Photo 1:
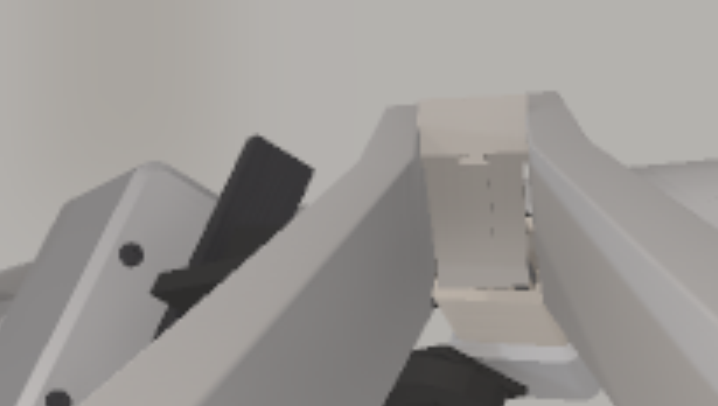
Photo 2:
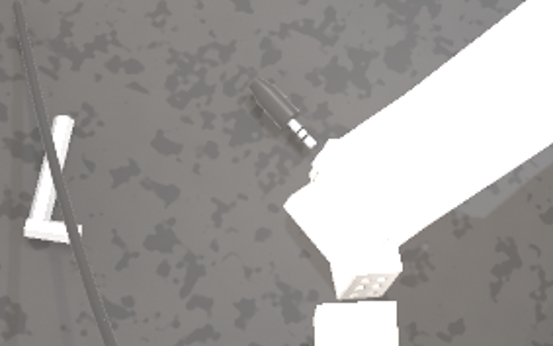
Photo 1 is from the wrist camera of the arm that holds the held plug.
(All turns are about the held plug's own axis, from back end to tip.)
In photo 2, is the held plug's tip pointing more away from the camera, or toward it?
toward
